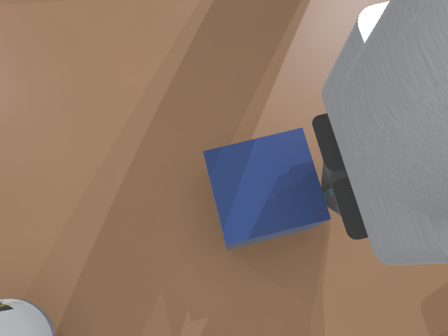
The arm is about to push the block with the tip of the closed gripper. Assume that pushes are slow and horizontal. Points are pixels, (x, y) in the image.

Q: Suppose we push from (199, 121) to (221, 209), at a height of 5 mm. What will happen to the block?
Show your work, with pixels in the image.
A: In the image, it goes mostly down.
The center of mass is at (261, 193). Projected to the push's height, it's at (258, 199).
The push's line passes left of the center of mass.
Pushing down, left of the center of mass, turns it counterclockwise.
Answer: It slides, and turns counterclockwise by about 50° (seen from above).
